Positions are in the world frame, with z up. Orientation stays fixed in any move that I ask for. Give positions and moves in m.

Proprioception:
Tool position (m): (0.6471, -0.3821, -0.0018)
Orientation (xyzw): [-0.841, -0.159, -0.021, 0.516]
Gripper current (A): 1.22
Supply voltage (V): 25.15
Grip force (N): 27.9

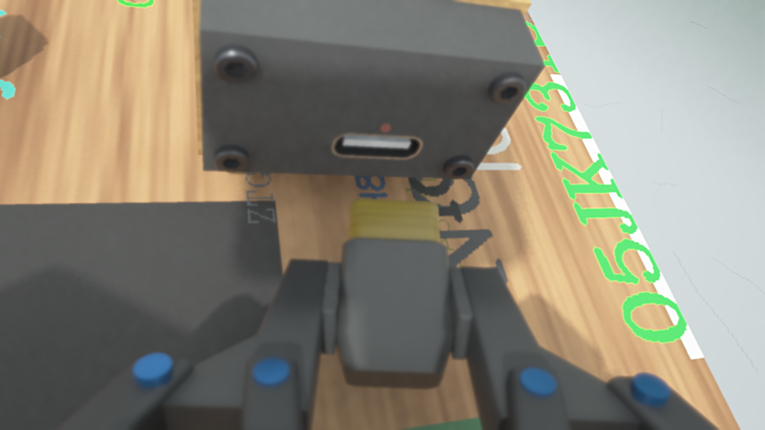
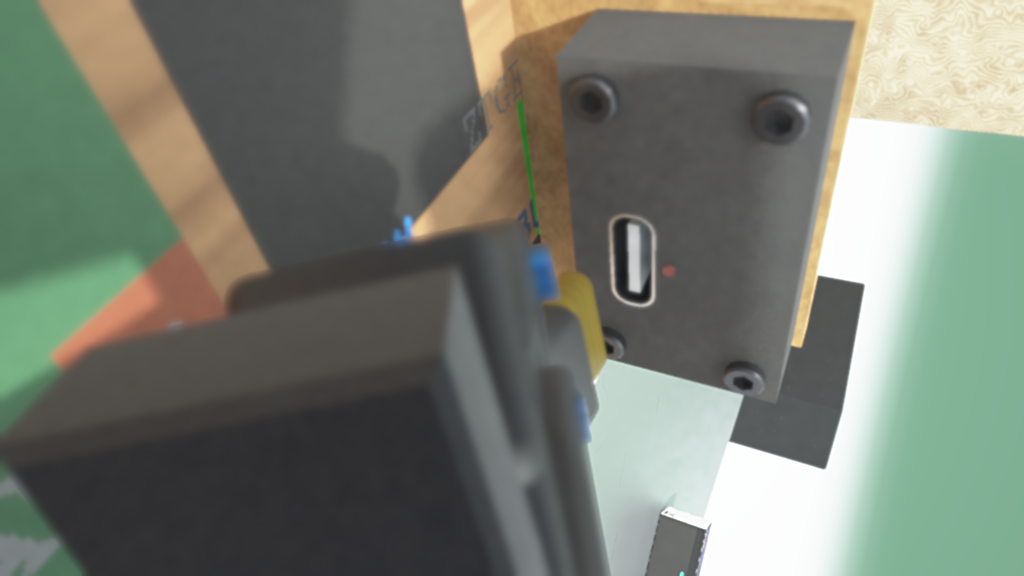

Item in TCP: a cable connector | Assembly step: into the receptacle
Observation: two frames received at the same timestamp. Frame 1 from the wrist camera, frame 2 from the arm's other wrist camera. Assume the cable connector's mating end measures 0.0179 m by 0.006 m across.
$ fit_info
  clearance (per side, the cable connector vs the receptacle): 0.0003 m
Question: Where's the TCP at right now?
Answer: (0.6471, -0.3821, -0.0018)
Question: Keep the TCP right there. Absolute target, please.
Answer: (0.6471, -0.3821, -0.0018)
